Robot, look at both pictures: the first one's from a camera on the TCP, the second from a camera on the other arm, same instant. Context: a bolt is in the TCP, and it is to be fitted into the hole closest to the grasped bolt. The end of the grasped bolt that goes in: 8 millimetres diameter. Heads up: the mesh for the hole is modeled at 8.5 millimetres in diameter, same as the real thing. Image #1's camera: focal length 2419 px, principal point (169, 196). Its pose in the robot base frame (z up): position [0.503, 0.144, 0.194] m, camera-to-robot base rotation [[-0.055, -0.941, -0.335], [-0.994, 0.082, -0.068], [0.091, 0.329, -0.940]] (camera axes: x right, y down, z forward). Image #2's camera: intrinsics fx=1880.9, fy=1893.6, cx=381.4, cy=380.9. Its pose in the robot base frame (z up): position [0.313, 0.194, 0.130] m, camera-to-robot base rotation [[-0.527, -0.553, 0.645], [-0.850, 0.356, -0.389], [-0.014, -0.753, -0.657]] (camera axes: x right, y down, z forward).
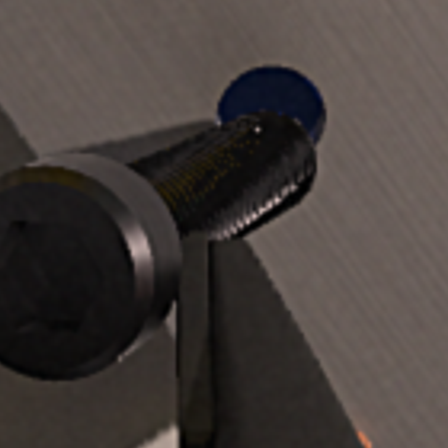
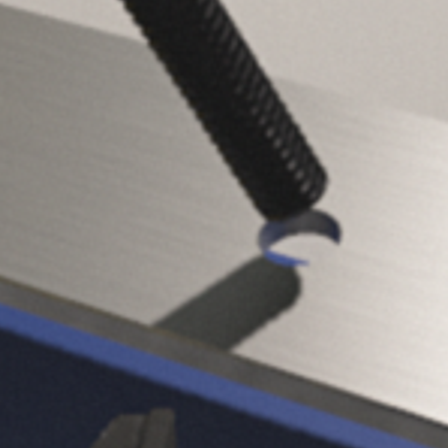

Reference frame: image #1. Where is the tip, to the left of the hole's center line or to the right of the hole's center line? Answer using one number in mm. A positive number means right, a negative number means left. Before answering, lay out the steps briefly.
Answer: Tip at (268, 160), hole at (271, 117)
Gap along the axis ≈ 6.3 mm
Pushed straight in, it lands at (265, 130)
Its miss has a component of 7.2 px left
Scale that way ≈ 12.96 px/mm
Offset = 7.2 / 12.96 = 0.6 mm
Answer: -0.6

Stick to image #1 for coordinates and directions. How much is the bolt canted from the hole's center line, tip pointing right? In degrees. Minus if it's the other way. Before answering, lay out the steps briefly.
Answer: Tip at (268, 160)
30 mm back along its center line: (145, 224)
If it were straight, that would be at (286, 338)
The difference has a component of 127.9 px left
At about 15.78 px/mm, that's 127.9 / 15.78 = 8.1 mm
Its rear end leans asin(8.1 / 30) = 16° that way, so its tip points right
Answer: 16

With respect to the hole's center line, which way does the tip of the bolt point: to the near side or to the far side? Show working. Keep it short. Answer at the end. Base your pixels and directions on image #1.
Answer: Tip at (268, 160)
30 mm back along its center line: (145, 224)
If it were straight, that would be at (286, 338)
The difference has a component of 112.9 px to the near side
At about 14.33 px/mm, that's 112.9 / 14.33 = 7.9 mm
Its rear end leans asin(7.9 / 30) = 15° that way, so its tip points to the far side
Answer: Far side

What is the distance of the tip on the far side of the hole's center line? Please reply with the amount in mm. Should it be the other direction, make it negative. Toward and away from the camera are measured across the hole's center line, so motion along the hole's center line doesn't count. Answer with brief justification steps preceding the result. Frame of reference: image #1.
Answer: Image #1: tip at (268, 160), hole at (271, 117)
Image #2: tip at (294, 196), hole at (299, 236)
Let g be the gap along the axis, d the offset away from image #1's camera, and s the offset to the right in image #1
s ≈ -0.6 mm
In image #1 it looks 3.2 mm out along the axis: 0.36 g + 0.93 d = 3.2
In image #2 it looks 3.9 mm out along the axis: 0.74 g - 0.59 d + 0.32 s = 3.9
Solving: g = 6.3 mm, d = 1.0 mm
Answer: 1.0
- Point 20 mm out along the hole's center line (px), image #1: (282, 220)
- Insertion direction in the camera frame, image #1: [0.00, -0.39, 0.92]
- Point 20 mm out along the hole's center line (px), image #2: (278, 73)
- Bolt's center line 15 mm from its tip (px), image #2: (219, 77)
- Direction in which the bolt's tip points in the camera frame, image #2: [0.43, 0.66, 0.62]
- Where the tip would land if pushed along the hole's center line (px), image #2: (300, 244)

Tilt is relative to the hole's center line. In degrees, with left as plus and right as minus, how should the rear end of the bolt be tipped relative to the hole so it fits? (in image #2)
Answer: -21°

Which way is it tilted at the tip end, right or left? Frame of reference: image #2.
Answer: right
